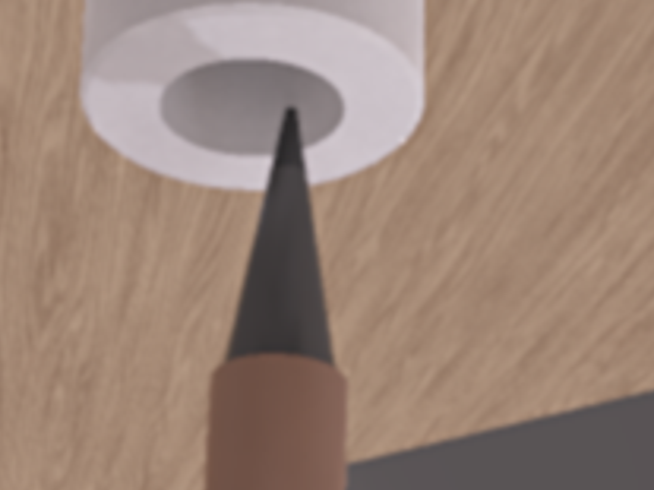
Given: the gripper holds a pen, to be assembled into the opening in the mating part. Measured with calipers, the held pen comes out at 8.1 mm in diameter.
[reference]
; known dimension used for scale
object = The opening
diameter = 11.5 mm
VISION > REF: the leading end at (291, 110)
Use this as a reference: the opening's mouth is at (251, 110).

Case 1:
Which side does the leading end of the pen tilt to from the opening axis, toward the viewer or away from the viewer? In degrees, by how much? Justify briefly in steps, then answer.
If it were straight, the pen would be seen about 59° from end-on
It's seen about 58° from end-on
Its tail end leans 59 - 58 = 1° toward the viewer, so its leading end points away from the viewer
Answer: away, 1°
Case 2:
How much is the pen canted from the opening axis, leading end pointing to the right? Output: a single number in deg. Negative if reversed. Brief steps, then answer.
Leading end at (291, 110)
20 mm back along its center line: (277, 415)
If it were straight, that would be at (286, 418)
The difference has a component of 9.6 px to the left
At about 17.26 px/mm, that's 9.6 / 17.26 = 0.6 mm
Its tail end leans asin(0.6 / 20) = 2° that way, so its leading end points to the right
Answer: 2
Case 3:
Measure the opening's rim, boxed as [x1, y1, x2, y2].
[158, 58, 344, 156]
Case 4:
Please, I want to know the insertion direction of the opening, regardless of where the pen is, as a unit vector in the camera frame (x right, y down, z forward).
[0.02, -0.97, 0.25]
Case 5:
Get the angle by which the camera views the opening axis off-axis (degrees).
60°
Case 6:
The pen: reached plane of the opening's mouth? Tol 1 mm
yes
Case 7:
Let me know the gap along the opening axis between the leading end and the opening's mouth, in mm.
0.2 mm
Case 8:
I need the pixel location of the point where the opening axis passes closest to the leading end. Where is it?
(251, 112)
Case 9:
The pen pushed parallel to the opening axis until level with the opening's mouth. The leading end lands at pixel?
(291, 107)
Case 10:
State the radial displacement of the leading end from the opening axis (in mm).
2.4 mm
